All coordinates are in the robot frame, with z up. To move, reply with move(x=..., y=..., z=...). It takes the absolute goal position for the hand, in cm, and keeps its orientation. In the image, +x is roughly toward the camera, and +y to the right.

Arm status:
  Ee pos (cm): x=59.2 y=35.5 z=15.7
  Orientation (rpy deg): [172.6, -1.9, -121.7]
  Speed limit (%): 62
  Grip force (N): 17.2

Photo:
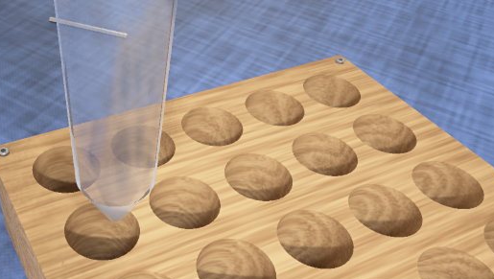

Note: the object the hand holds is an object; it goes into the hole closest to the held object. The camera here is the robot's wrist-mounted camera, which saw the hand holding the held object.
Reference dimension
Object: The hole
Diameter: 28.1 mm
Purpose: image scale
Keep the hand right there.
move(x=59.2, y=35.5, z=15.7)
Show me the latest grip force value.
17.2 N
